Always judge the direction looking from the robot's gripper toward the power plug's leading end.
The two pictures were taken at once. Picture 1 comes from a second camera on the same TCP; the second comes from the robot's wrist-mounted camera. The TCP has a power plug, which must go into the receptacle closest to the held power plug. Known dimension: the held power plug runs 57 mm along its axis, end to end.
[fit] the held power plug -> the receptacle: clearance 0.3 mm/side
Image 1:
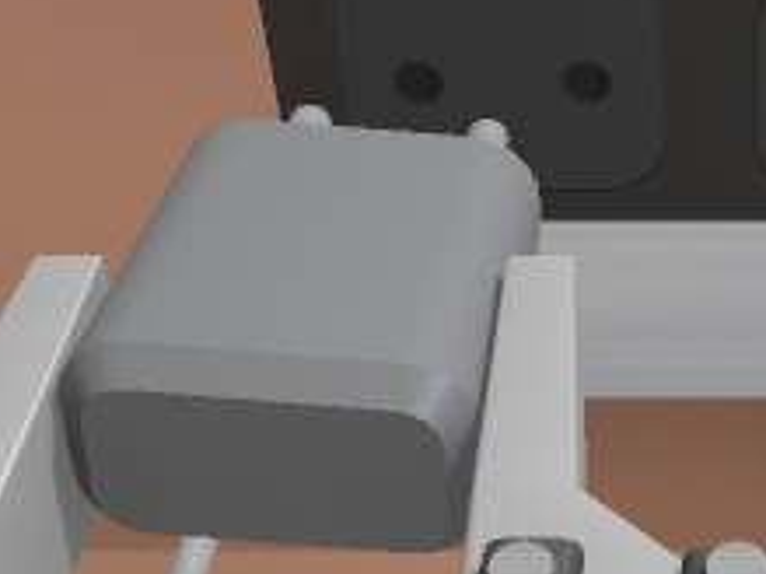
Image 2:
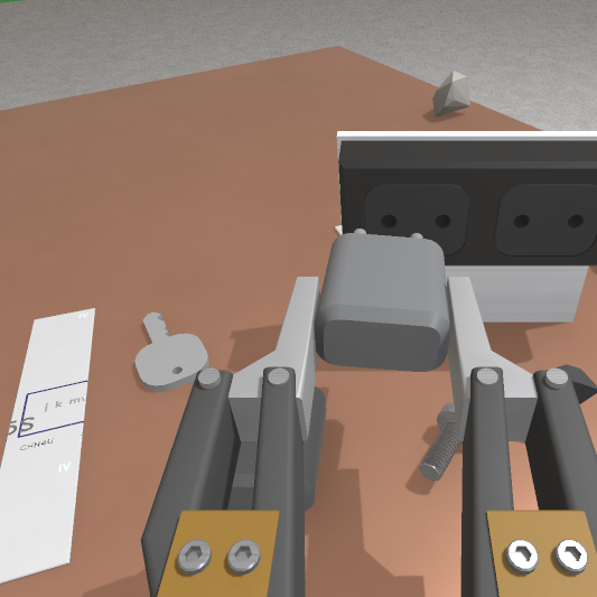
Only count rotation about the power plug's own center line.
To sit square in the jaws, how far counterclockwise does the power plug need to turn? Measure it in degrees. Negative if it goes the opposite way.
+4
